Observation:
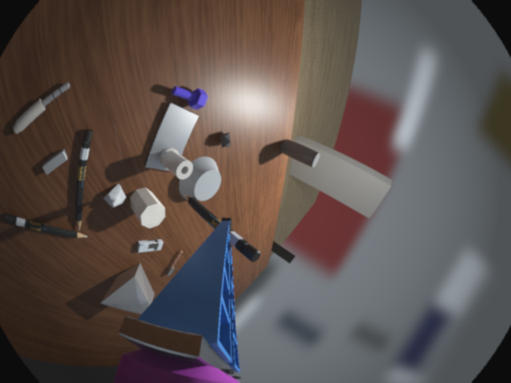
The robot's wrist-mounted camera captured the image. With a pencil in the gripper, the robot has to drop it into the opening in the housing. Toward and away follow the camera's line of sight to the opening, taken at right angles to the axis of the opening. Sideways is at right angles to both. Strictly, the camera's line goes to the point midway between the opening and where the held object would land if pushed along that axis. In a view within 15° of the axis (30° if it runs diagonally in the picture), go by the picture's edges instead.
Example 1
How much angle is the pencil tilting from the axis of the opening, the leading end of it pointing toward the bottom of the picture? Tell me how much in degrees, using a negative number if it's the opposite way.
0

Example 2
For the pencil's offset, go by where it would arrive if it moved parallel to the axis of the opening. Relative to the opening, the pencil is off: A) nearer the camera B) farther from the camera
B

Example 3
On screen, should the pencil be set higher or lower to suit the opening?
higher

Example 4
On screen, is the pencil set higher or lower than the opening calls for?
lower

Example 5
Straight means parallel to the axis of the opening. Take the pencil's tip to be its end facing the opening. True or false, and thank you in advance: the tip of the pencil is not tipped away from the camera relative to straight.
False

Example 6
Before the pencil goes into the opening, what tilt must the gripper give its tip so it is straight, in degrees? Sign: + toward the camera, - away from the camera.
+16°
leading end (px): (185, 195)
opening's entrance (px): (184, 170)
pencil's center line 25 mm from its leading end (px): (194, 204)
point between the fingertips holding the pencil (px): (227, 228)
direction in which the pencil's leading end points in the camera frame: [-0.67, -0.33, 0.66]
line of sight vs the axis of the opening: 41°
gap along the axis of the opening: 13.1 mm
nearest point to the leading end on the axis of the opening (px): (191, 175)
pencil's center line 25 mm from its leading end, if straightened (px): (198, 207)
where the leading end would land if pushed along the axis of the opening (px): (179, 189)
